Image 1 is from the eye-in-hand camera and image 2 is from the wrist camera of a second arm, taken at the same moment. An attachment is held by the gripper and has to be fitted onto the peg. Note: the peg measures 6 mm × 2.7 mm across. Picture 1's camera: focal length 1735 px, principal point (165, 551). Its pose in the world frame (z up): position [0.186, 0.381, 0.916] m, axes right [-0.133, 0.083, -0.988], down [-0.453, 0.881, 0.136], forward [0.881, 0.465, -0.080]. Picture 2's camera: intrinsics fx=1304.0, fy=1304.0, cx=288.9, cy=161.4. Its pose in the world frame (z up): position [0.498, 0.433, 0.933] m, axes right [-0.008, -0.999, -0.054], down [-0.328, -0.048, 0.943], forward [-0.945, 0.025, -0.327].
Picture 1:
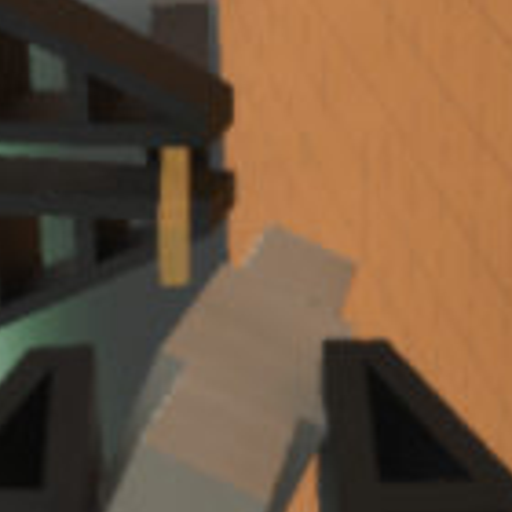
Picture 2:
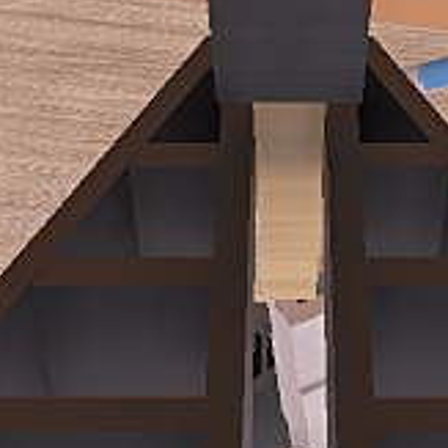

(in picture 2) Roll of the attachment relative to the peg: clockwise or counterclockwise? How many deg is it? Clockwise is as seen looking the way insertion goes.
Clockwise, 25°
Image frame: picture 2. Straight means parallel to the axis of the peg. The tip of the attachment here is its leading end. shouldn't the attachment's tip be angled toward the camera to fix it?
yes
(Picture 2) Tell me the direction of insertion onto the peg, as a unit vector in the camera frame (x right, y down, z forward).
[0.00, -0.46, -0.89]
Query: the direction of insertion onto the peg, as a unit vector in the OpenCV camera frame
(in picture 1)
[0.01, -0.47, 0.88]
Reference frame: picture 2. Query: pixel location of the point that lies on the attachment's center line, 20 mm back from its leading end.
(324, 358)
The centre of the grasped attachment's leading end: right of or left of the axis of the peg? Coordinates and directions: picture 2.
Right
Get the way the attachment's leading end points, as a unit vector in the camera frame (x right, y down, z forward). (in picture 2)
[-0.08, -0.61, -0.79]
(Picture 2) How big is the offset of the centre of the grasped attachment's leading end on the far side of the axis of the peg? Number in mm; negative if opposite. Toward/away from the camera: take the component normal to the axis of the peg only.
10.3
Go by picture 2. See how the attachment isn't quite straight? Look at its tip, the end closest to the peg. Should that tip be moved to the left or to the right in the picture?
Right
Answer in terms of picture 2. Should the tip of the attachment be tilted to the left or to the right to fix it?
The tip should be tilted to the right.
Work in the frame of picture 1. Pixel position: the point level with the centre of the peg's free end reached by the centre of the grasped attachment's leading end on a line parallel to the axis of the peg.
(274, 219)
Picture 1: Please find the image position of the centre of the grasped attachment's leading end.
(285, 302)
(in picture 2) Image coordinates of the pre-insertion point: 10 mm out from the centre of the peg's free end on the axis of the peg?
(289, 319)
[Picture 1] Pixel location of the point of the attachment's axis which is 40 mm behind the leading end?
(210, 459)
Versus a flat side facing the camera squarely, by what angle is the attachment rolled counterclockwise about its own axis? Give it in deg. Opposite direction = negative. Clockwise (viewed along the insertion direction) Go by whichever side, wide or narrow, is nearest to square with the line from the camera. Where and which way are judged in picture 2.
-19
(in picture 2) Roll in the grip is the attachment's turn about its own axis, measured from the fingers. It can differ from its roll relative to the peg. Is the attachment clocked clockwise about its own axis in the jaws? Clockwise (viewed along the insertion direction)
Yes
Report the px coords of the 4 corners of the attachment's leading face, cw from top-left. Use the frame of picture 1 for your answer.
(269, 219), (359, 263), (301, 381), (213, 339)
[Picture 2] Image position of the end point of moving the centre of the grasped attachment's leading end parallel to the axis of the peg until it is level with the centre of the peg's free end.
(319, 207)
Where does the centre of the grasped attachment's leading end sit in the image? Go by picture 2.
(315, 285)
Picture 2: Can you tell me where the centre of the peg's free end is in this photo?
(289, 288)
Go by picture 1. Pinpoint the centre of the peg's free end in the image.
(173, 255)
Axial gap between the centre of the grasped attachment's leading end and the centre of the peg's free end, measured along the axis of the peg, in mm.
24.1 mm
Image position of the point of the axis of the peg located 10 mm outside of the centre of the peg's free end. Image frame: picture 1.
(172, 289)
